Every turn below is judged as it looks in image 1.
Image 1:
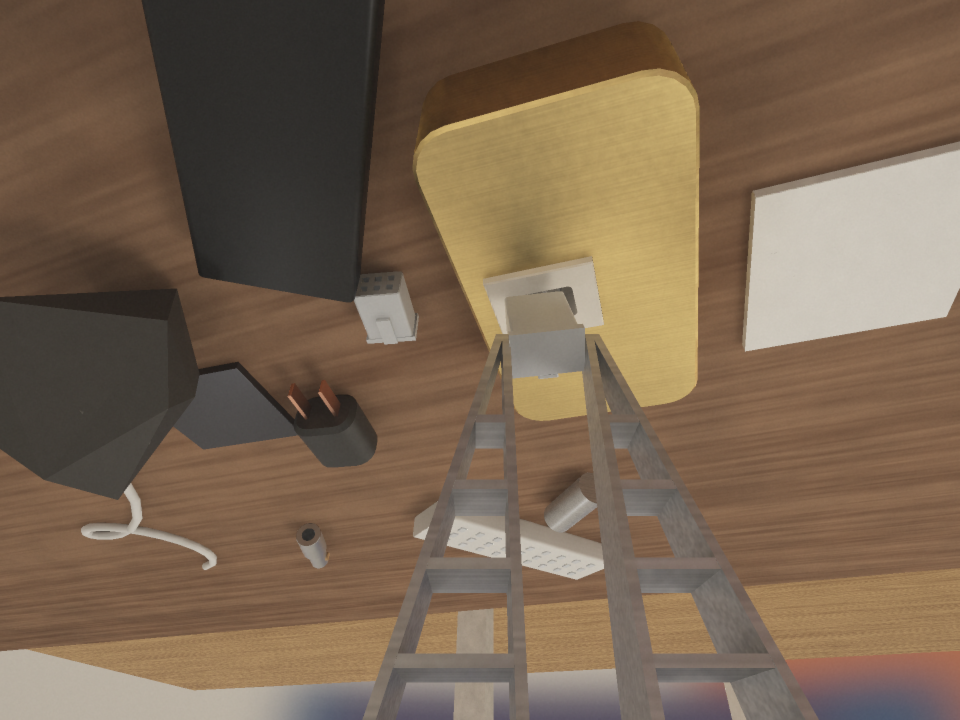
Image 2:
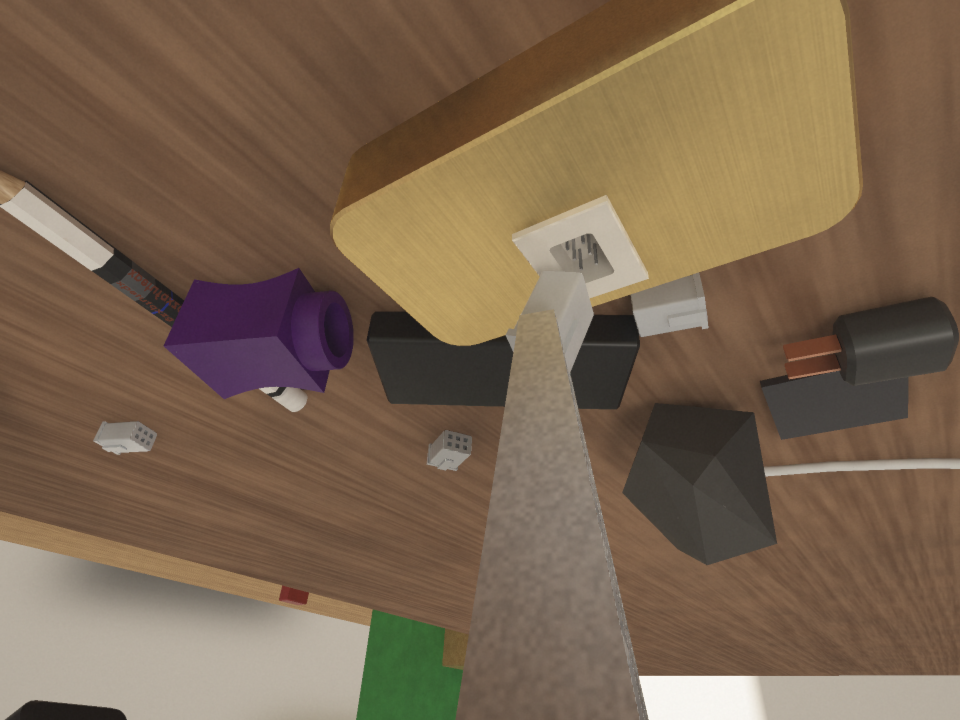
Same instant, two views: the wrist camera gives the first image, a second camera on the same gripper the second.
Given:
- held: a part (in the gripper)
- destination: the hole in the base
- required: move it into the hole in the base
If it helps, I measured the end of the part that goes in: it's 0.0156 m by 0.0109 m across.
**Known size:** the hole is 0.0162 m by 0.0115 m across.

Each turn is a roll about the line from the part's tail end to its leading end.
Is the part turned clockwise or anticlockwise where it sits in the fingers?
anticlockwise
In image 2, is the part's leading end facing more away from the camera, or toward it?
away
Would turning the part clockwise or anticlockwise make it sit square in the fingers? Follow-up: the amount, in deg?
clockwise, 5°
